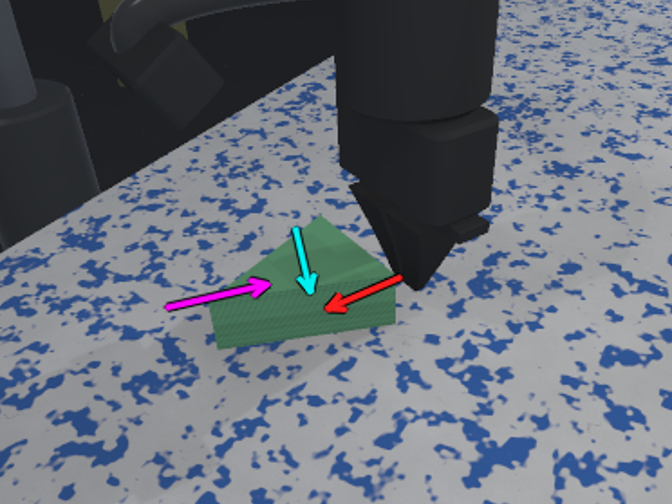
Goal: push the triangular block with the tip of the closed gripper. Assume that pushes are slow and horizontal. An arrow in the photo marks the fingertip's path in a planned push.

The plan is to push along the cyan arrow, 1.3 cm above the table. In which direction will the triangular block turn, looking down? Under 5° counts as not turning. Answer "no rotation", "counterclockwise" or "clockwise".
clockwise
